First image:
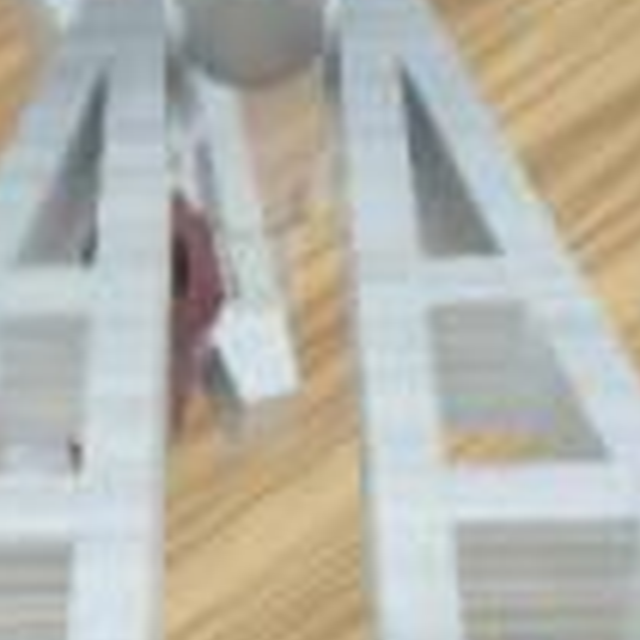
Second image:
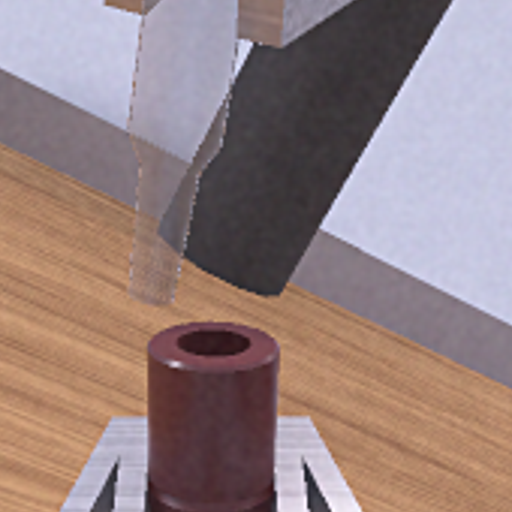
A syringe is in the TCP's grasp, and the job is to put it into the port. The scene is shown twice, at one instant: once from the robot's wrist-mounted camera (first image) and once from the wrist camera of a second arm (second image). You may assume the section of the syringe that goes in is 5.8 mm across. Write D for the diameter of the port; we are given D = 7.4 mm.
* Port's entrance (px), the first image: (135, 262)
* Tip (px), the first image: (258, 283)
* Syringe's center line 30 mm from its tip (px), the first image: (253, 56)
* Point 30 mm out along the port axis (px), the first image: (191, 39)
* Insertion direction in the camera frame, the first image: [-0.15, 0.52, 0.84]
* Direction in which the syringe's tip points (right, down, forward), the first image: [0.01, 0.52, 0.85]
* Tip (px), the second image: (150, 296)
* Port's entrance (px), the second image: (213, 342)
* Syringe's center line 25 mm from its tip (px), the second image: (188, 42)
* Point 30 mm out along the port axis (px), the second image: (219, 18)
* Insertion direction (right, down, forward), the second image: [-0.02, 0.91, 0.42]
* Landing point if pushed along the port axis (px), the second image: (151, 323)
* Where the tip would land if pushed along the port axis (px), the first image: (251, 301)
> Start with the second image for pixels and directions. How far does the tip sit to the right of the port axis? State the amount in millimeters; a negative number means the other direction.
-6
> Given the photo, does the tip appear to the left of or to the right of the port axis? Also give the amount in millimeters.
Left, 6 mm
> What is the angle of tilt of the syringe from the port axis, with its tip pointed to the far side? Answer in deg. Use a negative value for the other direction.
+3.7
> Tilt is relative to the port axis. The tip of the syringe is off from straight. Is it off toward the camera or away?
away
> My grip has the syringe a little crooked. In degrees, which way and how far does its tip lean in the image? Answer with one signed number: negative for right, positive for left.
8.4°
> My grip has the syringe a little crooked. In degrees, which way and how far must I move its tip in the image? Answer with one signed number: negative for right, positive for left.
-8.4°
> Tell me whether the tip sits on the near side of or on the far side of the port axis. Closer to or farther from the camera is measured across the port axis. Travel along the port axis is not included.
Far side
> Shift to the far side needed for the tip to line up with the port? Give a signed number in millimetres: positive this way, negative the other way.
-5
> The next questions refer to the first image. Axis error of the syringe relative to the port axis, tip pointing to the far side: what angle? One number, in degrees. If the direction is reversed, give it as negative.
+2.4
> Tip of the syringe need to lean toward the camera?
Yes
